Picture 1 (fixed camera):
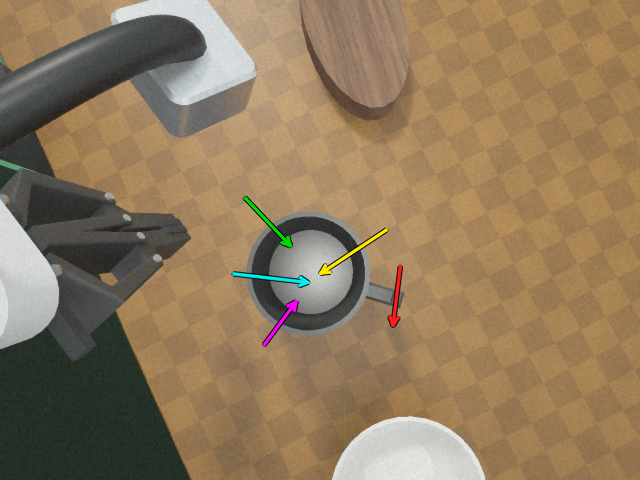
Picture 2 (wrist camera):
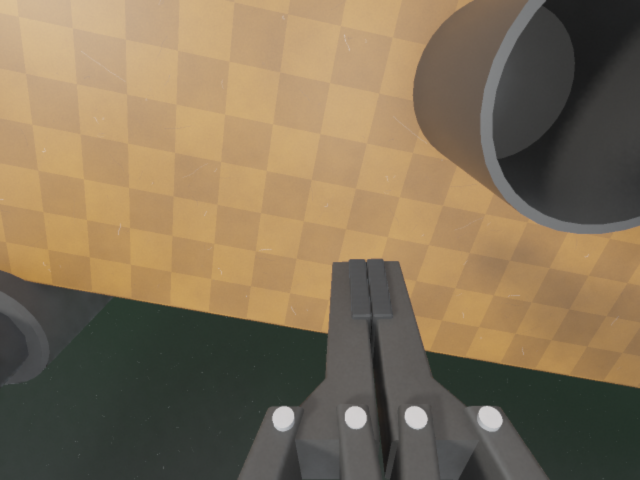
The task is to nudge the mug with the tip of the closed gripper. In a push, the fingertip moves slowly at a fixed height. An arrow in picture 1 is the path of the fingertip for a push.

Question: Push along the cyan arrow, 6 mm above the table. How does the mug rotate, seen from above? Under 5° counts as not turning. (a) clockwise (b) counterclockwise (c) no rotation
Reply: b
